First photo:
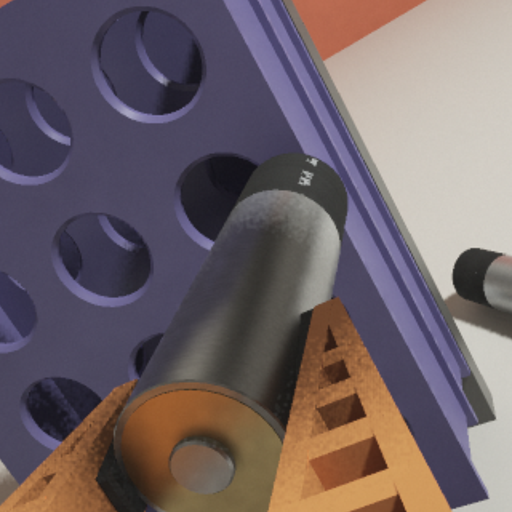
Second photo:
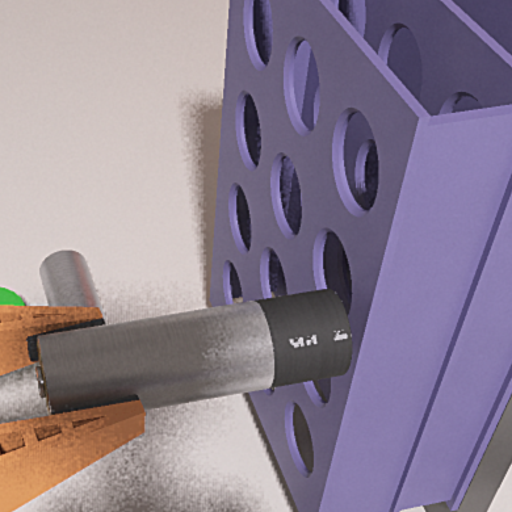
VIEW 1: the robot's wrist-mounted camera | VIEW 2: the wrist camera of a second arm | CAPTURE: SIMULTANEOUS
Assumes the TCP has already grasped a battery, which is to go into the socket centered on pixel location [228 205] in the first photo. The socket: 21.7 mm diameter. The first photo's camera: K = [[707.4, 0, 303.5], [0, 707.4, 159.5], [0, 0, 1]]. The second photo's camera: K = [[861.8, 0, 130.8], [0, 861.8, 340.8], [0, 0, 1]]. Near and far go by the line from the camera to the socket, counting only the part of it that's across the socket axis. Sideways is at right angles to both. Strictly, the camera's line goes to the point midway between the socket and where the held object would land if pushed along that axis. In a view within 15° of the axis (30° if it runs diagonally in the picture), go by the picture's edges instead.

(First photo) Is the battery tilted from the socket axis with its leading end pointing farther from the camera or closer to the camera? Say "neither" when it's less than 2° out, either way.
neither
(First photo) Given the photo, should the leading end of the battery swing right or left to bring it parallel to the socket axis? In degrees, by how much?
0°
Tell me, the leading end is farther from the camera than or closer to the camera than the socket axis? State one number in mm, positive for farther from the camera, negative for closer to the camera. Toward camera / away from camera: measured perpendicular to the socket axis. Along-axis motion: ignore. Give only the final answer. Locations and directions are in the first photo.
-9
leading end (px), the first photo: (296, 201)
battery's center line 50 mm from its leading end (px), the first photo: (243, 350)
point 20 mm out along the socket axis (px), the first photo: (204, 249)
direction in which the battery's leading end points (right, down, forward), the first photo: [0.14, -0.35, 0.93]
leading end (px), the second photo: (335, 331)
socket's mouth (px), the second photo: (331, 275)
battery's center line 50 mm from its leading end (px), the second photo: (129, 366)
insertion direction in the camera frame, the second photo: [0.98, -0.17, 0.14]
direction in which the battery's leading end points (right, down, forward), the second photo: [0.98, -0.16, 0.13]
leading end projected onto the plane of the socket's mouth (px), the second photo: (353, 328)
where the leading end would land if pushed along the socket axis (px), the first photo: (299, 192)
